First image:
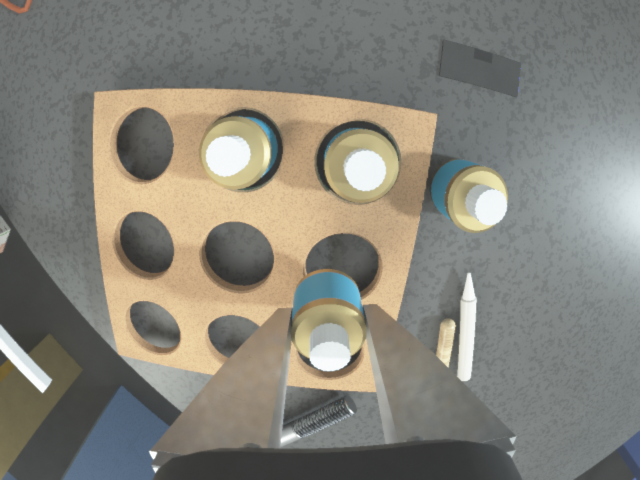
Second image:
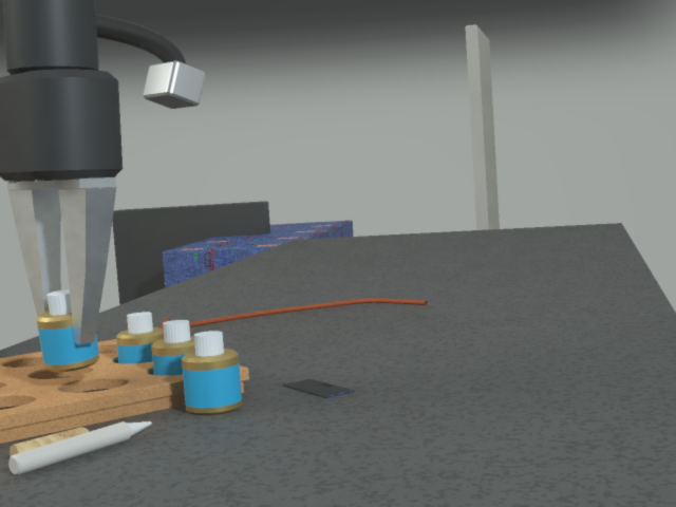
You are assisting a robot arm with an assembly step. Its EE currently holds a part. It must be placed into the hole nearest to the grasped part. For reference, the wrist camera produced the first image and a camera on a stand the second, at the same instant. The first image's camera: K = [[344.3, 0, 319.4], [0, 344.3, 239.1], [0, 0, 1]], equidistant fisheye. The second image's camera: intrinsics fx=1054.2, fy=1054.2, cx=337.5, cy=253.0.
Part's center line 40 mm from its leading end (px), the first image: x=329, y=347
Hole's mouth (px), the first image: x=342, y=270
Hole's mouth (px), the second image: x=94, y=384

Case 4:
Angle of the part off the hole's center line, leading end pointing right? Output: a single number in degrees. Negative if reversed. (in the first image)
-1

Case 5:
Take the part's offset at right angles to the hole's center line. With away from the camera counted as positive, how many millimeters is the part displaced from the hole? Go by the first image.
7.8 mm

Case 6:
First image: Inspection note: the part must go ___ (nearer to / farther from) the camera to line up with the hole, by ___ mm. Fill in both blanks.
Nearer to, 7.8 mm
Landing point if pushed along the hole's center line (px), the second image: x=74, y=385
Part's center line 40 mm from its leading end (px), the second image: x=62, y=302
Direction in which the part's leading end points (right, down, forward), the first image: [-0.02, -0.41, 0.91]
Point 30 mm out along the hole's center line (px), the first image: x=346, y=296

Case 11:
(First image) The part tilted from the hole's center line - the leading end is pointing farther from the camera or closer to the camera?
Closer

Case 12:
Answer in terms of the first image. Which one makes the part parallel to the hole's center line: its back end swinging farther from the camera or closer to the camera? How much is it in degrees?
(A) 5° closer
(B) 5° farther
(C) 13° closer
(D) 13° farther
A
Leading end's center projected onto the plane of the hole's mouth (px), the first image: x=326, y=284
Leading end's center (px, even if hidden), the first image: x=326, y=295
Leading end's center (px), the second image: x=72, y=365
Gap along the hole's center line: 12.8 mm
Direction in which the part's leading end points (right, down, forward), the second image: [0.12, 0.98, 0.17]

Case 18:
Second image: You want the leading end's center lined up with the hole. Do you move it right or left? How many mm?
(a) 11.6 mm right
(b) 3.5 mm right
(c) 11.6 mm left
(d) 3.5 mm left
a

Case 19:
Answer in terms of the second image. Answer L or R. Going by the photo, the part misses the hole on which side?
L
